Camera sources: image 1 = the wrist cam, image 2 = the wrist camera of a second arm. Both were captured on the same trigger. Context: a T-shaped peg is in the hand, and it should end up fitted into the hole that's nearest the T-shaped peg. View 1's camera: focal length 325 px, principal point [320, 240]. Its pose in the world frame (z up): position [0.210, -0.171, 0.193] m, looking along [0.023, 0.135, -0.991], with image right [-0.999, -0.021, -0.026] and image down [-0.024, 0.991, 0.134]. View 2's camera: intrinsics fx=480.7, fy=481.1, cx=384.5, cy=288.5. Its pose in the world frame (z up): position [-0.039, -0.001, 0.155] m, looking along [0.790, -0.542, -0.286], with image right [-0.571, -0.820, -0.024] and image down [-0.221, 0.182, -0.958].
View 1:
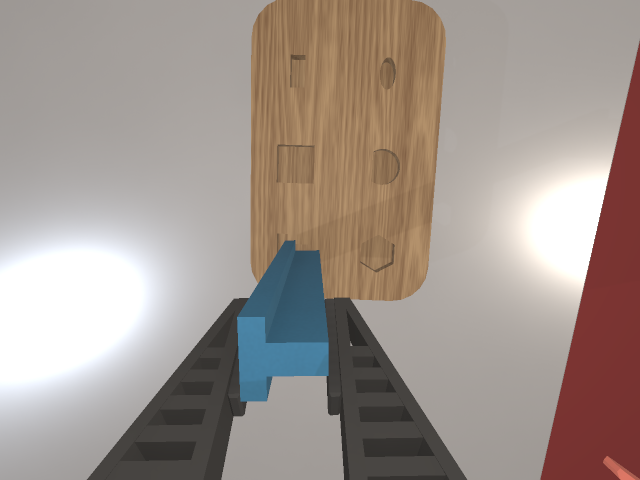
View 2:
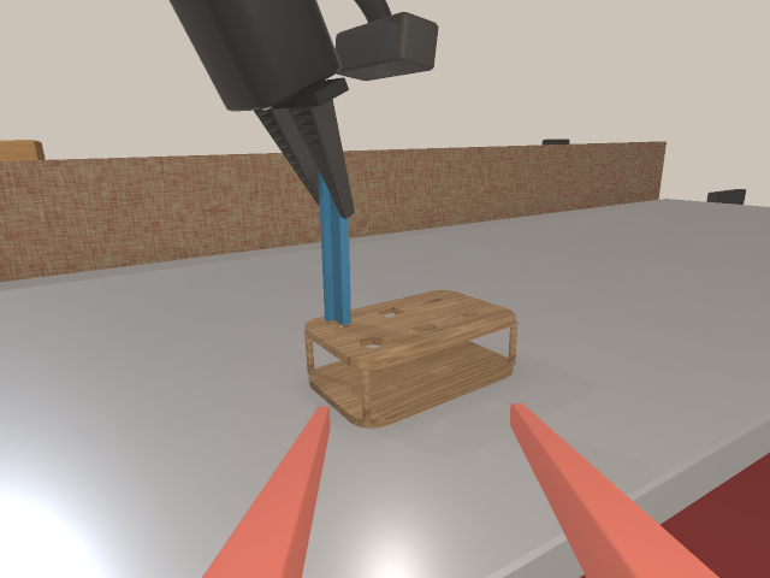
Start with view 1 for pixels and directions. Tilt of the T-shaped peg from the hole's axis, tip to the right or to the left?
Left
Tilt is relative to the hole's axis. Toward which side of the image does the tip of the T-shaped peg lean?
Left
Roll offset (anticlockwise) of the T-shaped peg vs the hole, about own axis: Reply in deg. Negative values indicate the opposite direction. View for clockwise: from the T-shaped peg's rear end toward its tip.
+2.0
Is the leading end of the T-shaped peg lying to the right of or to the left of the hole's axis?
Right
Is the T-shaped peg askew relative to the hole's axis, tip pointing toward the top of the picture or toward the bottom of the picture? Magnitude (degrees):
Up, 0.2°
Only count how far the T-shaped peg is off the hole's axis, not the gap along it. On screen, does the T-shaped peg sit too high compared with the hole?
No
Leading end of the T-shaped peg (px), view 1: [302, 256]
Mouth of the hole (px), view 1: [293, 250]
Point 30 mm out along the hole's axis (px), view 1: [285, 263]
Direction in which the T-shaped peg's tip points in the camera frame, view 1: [-0.02, -0.14, 0.99]
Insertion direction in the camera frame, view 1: [0.03, -0.13, 0.99]
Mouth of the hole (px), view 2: [340, 323]
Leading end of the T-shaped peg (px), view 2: [340, 320]
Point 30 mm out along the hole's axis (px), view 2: [338, 280]
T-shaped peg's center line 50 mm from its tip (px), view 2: [338, 245]
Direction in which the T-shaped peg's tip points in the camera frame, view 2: [0.00, 0.95, 0.32]
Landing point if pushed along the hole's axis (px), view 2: [341, 326]
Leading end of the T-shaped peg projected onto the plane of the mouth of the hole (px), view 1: [303, 255]
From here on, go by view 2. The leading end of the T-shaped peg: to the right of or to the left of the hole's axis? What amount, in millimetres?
Right, 0.4 mm
